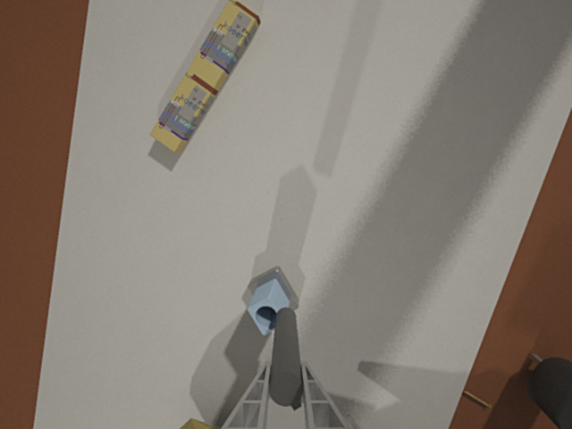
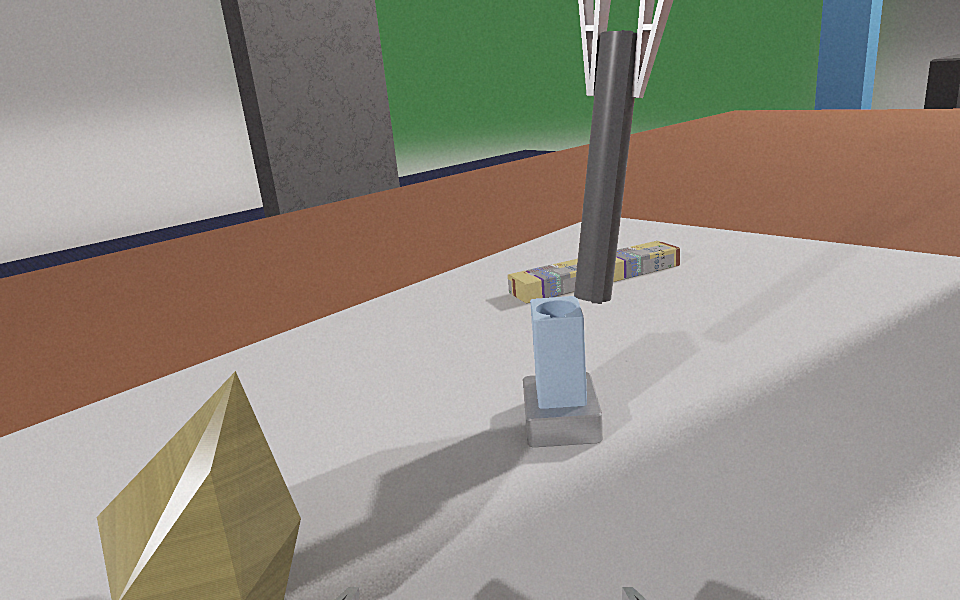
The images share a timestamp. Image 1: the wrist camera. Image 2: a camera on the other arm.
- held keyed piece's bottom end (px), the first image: (286, 317)
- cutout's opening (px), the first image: (266, 316)
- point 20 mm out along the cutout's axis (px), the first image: (262, 329)
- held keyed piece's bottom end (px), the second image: (592, 297)
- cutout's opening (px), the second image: (555, 307)
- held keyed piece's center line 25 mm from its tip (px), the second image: (599, 236)
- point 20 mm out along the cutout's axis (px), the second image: (553, 261)
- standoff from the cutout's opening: 5 mm
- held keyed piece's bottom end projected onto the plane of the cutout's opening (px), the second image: (592, 309)
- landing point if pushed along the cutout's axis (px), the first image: (286, 314)

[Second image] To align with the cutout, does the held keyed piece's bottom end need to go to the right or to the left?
left

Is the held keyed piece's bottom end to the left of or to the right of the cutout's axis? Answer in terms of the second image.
right

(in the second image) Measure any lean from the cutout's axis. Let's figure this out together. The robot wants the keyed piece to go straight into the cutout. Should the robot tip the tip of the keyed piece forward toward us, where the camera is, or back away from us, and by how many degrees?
Back away from us, 6 degrees.

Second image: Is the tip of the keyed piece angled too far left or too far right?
Too far left

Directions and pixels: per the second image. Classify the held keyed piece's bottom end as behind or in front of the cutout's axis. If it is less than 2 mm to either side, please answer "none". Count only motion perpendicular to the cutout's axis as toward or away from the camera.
in front

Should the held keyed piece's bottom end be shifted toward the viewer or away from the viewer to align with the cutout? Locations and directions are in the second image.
away

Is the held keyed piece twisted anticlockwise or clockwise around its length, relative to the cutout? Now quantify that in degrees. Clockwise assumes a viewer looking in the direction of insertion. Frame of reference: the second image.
2 degrees anticlockwise

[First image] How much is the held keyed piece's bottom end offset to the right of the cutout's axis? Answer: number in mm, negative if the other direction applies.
14
